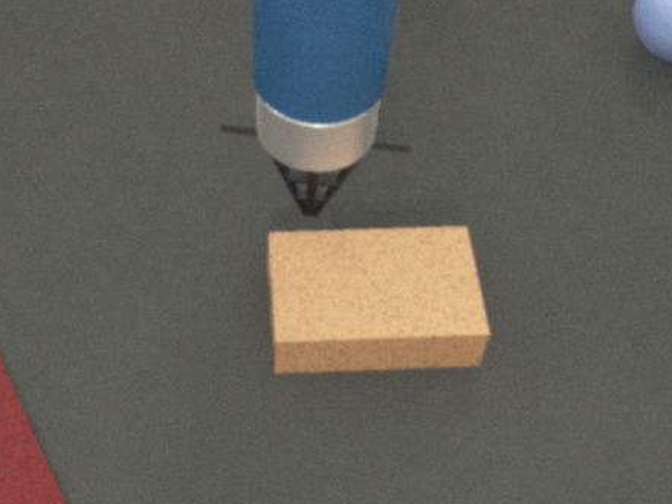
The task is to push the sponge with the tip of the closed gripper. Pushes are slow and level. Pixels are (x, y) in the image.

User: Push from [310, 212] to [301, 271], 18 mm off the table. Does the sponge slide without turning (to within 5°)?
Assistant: No.

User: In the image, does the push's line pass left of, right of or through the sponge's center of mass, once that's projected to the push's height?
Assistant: Left of it

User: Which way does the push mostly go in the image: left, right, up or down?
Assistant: down
